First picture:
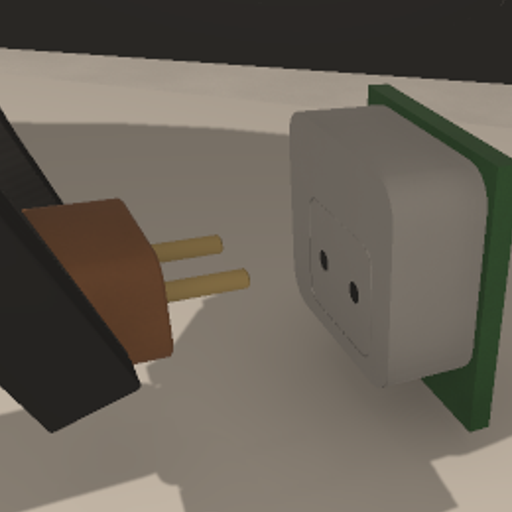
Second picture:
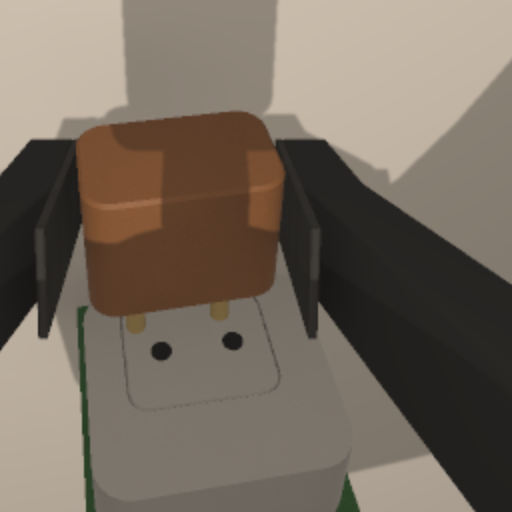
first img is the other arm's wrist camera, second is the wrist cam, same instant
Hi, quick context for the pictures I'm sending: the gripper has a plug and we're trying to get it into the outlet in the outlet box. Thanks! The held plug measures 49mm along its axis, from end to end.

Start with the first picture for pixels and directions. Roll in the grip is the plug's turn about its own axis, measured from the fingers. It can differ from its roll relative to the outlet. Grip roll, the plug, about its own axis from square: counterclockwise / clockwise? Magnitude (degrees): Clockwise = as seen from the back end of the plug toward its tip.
Counterclockwise, 10°
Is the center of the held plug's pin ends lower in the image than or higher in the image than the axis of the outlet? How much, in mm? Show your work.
Tip at (233, 260), outlet at (338, 276)
Gap along the axis ≈ 28.4 mm
Pushed straight in, it lands at (350, 241)
Its miss has a component of 32.6 px up in the image
Scale that way ≈ 4.07 px/mm
Offset = 32.6 / 4.07 = 8.0 mm
Answer: Higher, 8.0 mm
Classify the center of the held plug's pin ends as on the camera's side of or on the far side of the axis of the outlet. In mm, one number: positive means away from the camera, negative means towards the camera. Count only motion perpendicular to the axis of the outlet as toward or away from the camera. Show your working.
The first picture: tip at (233, 260), outlet at (338, 276)
The second picture: tip at (177, 320), outlet at (197, 346)
Let g be the gap along the axis, d the offset away from the first picture's camera, and s the offset downward in the first picture
s ≈ -8.0 mm
In the first picture it looks 22.1 mm out along the axis: 0.94 g + 0.35 d + 0.01 s = 22.1
In the second picture it looks -4.5 mm across the axis (right is positive): 0.76 d - 0.65 s = -4.5
Solving: g = 28.3 mm, d = -12.8 mm
Answer: -12.8
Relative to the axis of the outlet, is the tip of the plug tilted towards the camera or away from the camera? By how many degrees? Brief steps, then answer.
If it were straight, the plug would be seen about 76° from end-on
It's seen about 76° from end-on
Its back end leans 76 - 76 = 0°
Answer: 0°
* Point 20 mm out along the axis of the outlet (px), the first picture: (262, 290)
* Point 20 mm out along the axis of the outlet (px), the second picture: (198, 294)
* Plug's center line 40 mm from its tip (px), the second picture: (177, 187)
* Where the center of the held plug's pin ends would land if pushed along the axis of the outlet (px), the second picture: (177, 397)
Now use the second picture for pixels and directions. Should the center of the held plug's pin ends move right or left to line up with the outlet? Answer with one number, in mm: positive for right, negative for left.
4.8
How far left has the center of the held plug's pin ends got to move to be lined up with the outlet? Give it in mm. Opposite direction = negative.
-4.8
